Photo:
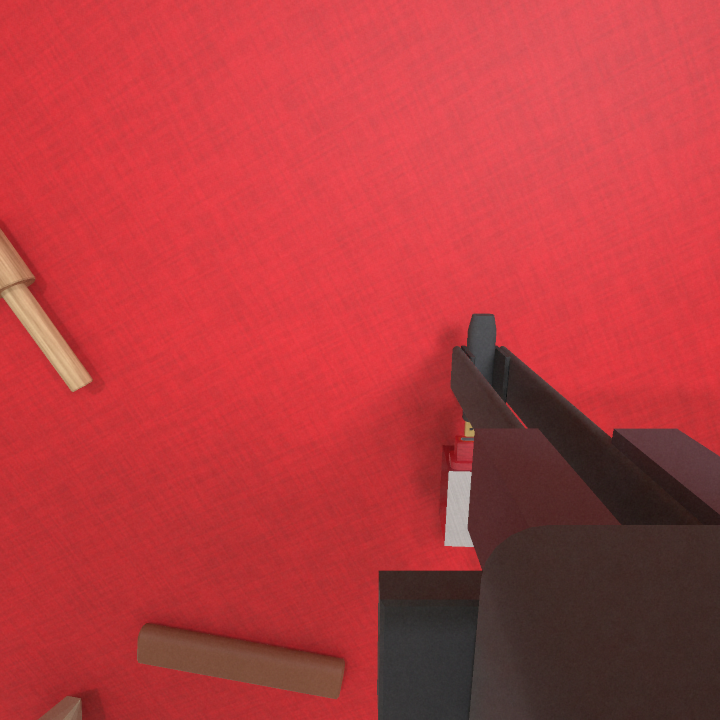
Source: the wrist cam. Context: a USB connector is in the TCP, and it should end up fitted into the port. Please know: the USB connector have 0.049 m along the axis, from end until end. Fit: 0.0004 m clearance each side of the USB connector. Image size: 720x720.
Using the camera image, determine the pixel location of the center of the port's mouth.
(472, 439)

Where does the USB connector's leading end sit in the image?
(474, 435)

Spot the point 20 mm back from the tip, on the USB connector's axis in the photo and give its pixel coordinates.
(477, 388)

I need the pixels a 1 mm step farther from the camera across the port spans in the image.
1.0

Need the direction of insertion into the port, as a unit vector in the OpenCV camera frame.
[0.00, 0.96, 0.28]

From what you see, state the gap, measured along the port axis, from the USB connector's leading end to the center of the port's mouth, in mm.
3

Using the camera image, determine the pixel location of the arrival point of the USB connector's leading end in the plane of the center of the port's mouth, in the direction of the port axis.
(473, 443)

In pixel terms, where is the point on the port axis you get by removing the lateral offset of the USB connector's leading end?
(472, 431)

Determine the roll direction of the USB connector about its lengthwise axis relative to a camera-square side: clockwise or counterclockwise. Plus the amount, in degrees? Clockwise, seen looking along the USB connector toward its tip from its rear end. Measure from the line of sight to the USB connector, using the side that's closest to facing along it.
15 deg counterclockwise

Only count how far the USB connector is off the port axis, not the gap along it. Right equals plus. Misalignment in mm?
1 mm

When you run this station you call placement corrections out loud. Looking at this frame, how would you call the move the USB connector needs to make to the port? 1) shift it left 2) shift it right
1

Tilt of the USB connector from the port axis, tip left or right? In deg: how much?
0 deg

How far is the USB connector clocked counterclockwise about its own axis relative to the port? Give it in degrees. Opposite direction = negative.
3

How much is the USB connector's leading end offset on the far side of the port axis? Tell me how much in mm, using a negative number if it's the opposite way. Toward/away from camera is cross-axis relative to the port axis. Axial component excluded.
-4

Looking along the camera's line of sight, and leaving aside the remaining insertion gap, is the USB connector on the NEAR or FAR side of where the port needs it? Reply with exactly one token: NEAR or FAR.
NEAR
